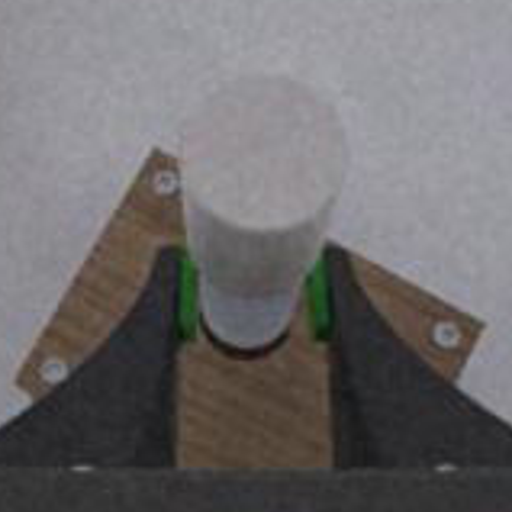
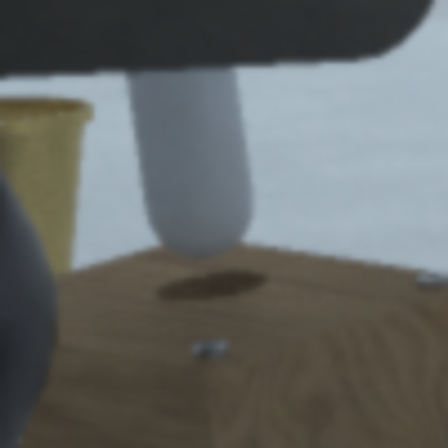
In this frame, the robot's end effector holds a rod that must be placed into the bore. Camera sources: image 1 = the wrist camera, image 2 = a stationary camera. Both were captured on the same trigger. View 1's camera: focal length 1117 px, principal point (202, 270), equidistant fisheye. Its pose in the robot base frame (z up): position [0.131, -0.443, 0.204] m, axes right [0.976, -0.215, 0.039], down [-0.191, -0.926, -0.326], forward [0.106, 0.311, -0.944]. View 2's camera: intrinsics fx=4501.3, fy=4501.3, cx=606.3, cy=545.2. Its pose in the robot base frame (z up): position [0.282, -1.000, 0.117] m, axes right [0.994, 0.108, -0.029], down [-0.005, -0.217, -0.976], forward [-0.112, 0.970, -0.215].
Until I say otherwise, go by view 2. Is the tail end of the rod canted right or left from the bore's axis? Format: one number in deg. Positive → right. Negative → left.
0
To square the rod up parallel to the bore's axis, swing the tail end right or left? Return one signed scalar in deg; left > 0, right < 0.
0
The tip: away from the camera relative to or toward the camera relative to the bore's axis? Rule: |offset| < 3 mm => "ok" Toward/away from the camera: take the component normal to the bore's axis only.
ok
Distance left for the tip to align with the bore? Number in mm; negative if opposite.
0
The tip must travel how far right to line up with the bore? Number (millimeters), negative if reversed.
0
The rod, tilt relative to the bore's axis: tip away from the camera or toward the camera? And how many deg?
0°
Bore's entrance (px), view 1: (245, 315)
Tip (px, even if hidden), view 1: (246, 310)
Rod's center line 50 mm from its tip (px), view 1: (255, 231)
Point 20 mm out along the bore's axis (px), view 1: (248, 291)
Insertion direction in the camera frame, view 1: [0.02, 0.23, 0.97]
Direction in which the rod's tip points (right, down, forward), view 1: [0.02, 0.23, 0.97]
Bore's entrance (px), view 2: (211, 286)
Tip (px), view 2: (207, 256)
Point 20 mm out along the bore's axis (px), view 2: (191, 145)
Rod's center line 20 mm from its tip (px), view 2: (187, 115)
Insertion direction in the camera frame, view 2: [0.11, 0.95, 0.29]
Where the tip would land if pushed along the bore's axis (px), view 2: (211, 286)
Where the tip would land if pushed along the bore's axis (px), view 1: (246, 315)
